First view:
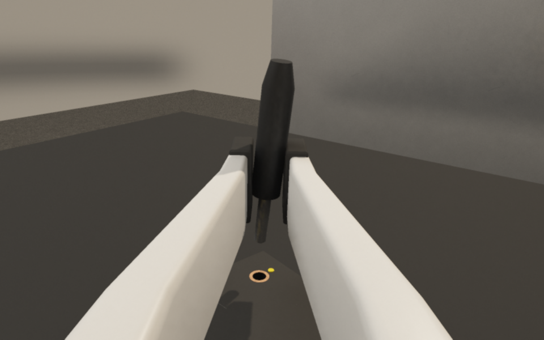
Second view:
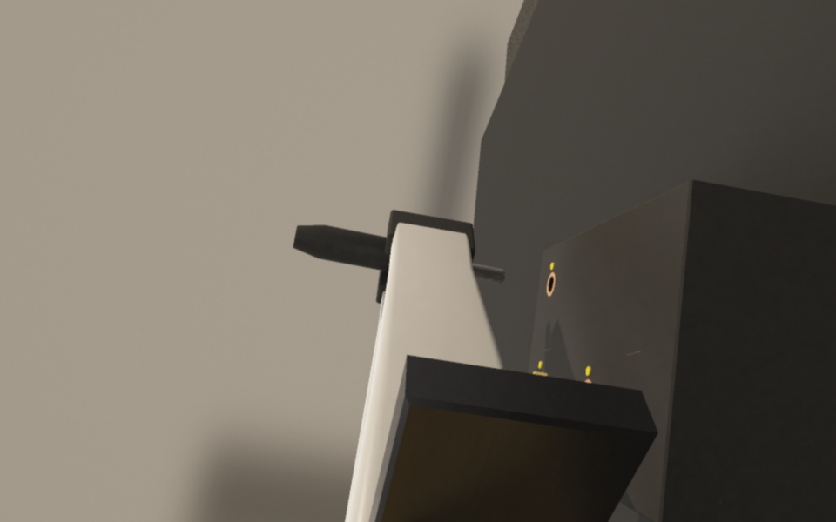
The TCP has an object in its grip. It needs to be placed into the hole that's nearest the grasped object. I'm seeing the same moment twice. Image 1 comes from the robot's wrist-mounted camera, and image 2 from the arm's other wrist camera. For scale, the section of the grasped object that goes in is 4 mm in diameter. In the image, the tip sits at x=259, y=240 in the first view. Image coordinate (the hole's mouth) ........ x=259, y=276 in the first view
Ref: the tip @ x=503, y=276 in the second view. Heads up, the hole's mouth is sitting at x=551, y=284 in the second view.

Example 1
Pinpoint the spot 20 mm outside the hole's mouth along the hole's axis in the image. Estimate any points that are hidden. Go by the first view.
x=260, y=224

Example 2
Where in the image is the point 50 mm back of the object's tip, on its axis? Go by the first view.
x=277, y=91

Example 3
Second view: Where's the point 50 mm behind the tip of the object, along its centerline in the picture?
x=326, y=242

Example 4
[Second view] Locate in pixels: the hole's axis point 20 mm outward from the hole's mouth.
x=482, y=272

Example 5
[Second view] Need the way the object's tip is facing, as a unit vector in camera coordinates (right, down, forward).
[0.96, 0.18, 0.19]

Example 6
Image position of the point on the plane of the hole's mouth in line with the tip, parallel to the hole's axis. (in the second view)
x=551, y=284

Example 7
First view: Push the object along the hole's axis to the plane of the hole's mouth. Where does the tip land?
x=259, y=276

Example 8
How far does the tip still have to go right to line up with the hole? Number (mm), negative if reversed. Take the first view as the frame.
+0.1

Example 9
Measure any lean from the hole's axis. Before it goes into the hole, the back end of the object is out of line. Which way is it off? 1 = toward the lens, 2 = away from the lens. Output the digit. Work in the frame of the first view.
1

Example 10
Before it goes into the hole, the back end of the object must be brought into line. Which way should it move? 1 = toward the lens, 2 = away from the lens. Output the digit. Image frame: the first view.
2

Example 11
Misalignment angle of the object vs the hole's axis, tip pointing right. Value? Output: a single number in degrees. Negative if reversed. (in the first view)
-5

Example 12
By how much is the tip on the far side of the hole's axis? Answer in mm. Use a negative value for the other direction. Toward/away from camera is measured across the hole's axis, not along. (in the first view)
-0.1
